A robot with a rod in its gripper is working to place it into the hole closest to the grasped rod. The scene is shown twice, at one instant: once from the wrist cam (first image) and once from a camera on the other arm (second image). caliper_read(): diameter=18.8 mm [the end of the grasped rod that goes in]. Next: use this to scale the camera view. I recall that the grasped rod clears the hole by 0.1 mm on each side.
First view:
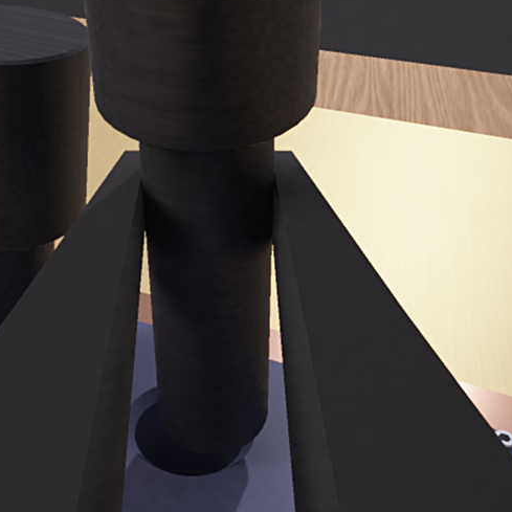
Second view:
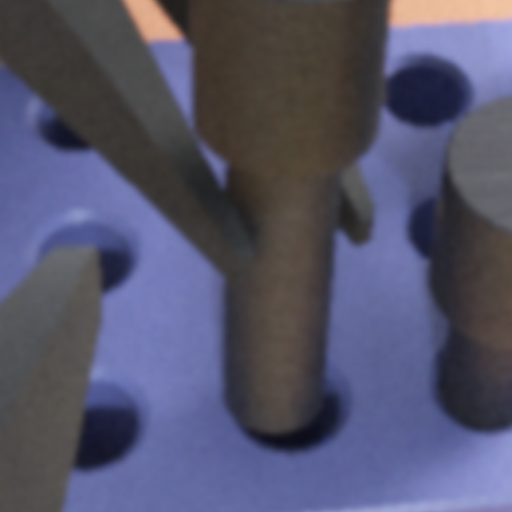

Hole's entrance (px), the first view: (189, 425)
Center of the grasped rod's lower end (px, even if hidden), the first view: (213, 411)
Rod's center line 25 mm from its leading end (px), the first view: (211, 306)
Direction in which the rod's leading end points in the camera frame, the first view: [0.02, 0.85, 0.53]
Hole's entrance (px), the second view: (291, 399)
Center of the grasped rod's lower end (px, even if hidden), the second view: (272, 397)
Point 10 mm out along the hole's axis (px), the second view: (292, 371)
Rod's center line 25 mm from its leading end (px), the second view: (277, 300)
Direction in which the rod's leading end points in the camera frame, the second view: [-0.07, 0.77, 0.64]
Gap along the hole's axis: 4 mm
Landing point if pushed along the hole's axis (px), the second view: (272, 407)
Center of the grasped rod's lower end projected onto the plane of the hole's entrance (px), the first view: (211, 427)
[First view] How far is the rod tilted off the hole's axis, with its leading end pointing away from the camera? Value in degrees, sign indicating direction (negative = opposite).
10
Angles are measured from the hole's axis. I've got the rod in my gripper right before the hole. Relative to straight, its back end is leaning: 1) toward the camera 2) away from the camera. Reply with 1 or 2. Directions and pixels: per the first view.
1
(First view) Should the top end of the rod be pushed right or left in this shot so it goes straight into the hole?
Right.
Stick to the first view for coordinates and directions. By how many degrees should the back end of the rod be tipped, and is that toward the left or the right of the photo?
5°, toward the right.
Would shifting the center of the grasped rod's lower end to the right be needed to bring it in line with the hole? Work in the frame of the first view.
No
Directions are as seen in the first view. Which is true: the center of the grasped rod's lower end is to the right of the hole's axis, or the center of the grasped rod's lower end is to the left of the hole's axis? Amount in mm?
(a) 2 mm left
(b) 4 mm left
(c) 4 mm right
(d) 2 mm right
c
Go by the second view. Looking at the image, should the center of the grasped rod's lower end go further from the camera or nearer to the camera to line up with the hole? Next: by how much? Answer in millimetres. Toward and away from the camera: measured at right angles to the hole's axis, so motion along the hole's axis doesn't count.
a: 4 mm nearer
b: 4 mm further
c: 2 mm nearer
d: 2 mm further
d
